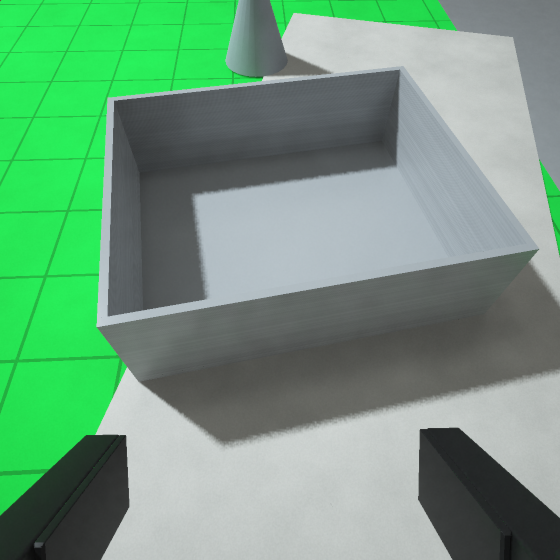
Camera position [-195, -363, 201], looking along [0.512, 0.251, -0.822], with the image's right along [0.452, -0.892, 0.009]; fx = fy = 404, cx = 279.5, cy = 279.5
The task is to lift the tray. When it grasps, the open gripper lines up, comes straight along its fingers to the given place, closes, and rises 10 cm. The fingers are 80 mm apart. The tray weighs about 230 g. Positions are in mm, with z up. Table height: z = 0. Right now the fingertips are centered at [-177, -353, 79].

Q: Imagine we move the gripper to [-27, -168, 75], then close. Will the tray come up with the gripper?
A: No

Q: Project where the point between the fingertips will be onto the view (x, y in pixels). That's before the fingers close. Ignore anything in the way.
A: [111, 69]

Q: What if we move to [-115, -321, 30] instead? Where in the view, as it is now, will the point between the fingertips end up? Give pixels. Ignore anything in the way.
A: [274, 328]

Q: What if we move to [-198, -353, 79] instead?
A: [234, 551]

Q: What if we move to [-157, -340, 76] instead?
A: [267, 391]

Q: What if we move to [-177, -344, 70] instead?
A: [248, 458]

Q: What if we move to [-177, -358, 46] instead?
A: [288, 493]

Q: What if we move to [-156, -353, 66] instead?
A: [302, 415]
